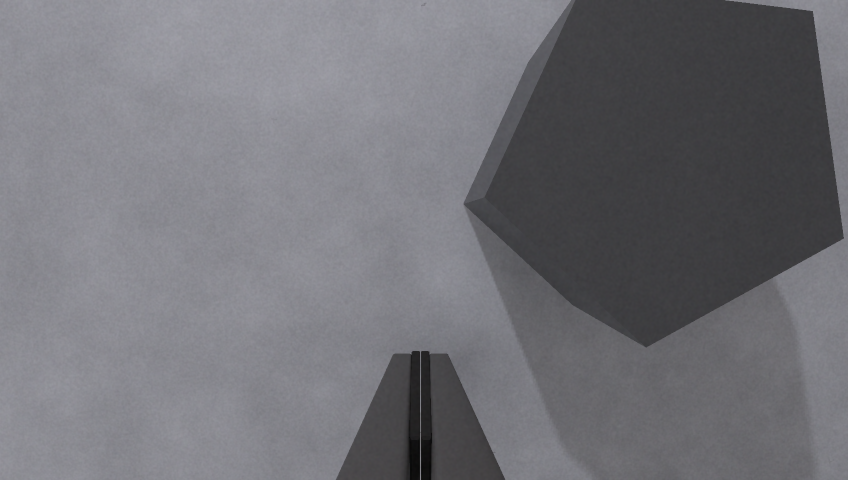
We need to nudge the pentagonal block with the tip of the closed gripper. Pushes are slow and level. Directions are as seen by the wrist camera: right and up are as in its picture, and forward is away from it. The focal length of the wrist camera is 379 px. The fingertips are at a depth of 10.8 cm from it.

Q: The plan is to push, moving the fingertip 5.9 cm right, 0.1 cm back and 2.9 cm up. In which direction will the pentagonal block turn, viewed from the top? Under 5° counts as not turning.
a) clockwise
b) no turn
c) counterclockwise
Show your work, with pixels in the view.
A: The push goes from (420, 370) to (631, 270).
In the view, it goes mostly right.
The center of mass is at (623, 170). Projected to the push's height, it's at (602, 175).
The push's line passes below the center of mass.
Pushing right, below the center of mass, turns it counterclockwise.
Answer: c

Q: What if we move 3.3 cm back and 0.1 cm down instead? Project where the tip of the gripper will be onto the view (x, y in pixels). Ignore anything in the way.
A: (419, 435)
